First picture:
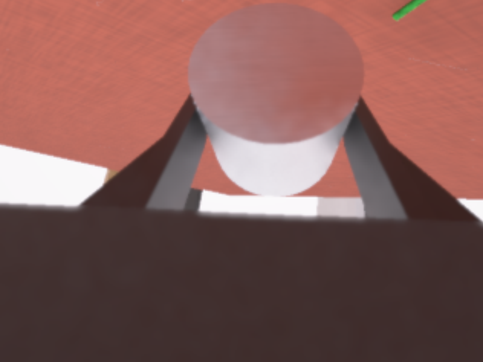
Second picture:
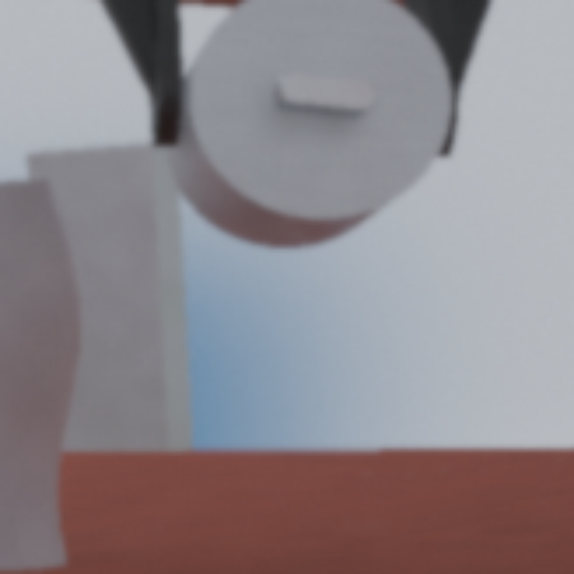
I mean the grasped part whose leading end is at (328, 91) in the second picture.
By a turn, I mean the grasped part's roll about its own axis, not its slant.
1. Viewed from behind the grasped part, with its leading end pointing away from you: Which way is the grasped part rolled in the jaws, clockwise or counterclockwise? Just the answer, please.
Counterclockwise

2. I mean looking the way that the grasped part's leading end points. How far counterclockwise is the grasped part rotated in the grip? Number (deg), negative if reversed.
+4.1

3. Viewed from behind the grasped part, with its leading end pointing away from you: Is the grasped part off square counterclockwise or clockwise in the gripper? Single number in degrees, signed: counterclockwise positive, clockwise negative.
+4.1
